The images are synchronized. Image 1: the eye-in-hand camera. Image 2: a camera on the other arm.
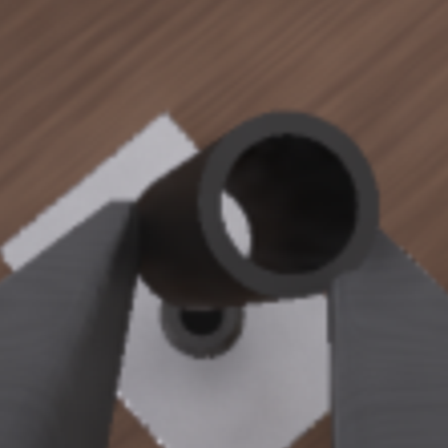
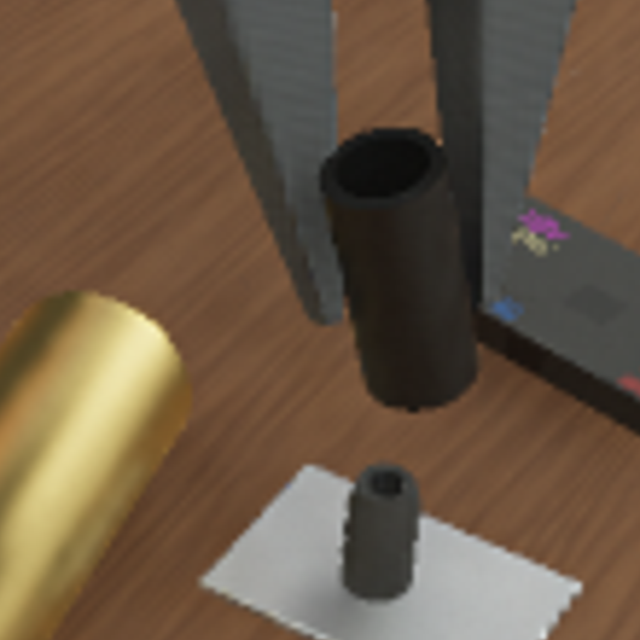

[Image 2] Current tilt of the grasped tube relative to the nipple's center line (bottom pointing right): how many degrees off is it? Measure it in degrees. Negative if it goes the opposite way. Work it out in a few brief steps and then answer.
Bottom at [421, 371]
30 mm back along its center line: [386, 187]
If it were straight, that would be at [446, 174]
The difference has a component of 58.5 px left
At about 8.4 px/mm, that's 58.5 / 8.4 = 7.0 mm
Its back end leans asin(7.0 / 30) = 13° that way, so its bottom points right
=> 13
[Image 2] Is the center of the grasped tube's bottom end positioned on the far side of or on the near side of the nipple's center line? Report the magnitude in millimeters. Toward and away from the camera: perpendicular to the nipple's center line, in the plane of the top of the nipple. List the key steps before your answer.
Bottom at [421, 371], nipple at [386, 483]
Gap along the axis ≈ 25.6 mm
Pushed straight on, it lands at [403, 515]
Its miss has a component of 29.7 px to the near side
Scale that way ≈ 4.82 px/mm
Offset = 29.7 / 4.82 = 6.2 mm
=> Near side, 6.2 mm
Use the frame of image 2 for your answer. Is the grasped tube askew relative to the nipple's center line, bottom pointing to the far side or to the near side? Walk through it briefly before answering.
If it were straight, the grasped tube would be seen about 51° from end-on
It's seen about 47° from end-on
Its back end leans 51 - 47 = 4° to the near side, so its bottom points to the far side
=> Far side
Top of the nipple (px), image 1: [201, 314]
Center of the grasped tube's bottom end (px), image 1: [197, 238]
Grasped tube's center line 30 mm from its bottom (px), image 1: [280, 208]
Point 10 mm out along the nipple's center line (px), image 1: [200, 310]
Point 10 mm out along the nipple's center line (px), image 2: [393, 429]
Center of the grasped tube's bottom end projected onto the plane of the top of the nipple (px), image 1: [201, 260]
